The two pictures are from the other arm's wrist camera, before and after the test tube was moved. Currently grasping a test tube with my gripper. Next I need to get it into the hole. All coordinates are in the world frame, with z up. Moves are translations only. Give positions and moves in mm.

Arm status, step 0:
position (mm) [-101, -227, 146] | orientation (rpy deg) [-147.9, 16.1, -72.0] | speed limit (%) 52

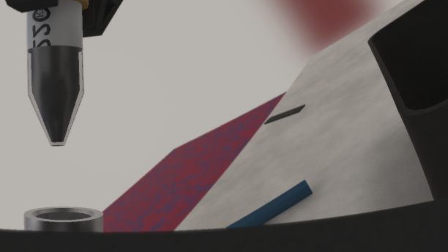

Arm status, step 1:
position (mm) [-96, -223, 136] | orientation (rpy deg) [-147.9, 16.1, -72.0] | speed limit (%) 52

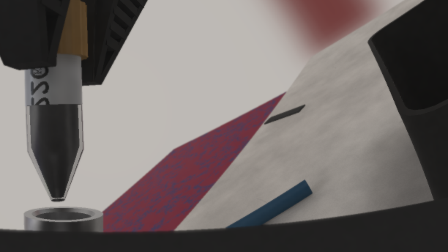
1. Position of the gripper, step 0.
[-101, -227, 146]
